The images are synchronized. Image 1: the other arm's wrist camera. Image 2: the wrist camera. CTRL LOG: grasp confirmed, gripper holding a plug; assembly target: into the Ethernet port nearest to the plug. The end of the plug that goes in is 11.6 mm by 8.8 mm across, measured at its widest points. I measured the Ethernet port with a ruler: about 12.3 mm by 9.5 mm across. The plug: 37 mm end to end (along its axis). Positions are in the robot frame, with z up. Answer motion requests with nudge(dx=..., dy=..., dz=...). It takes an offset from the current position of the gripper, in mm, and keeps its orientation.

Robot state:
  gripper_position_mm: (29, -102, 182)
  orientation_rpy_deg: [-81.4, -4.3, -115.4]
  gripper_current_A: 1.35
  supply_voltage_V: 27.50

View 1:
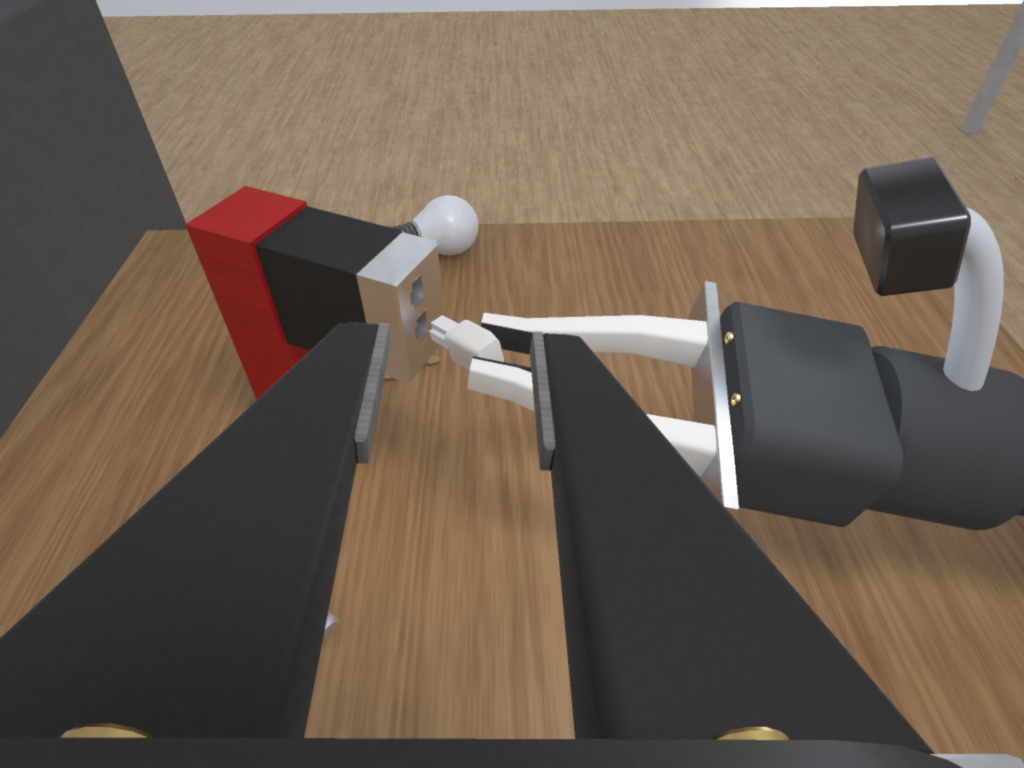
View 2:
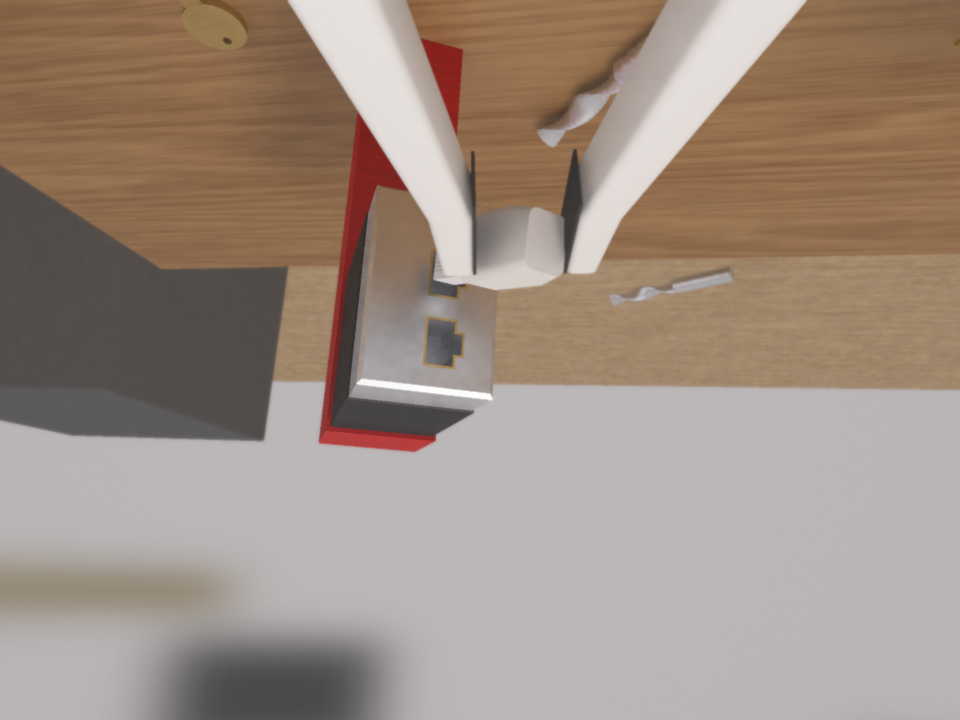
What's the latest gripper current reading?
1.35 A
